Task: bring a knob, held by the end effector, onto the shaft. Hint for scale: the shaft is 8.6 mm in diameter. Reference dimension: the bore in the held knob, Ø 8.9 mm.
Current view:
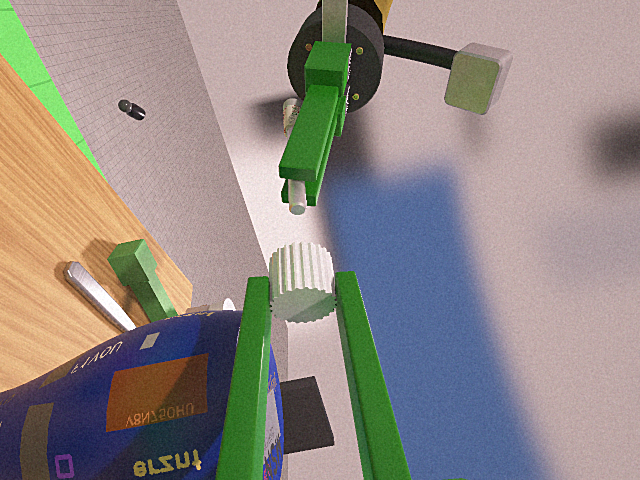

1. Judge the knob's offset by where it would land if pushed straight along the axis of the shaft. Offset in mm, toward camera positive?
-4 mm
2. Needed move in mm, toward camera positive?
4 mm
